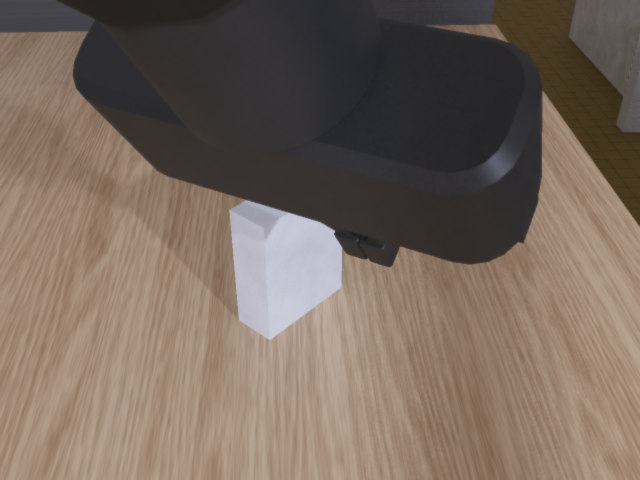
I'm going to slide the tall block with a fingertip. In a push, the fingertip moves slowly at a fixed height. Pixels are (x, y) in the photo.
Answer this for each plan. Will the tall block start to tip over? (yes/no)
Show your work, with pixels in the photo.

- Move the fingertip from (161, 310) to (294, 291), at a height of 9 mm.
Center of mass: (290, 251)
The push is 9 mm up, and the edge of the base is 14 mm past the center of mass.
Tipping takes table friction over about 1.6, and most tables have less.
Answer: no
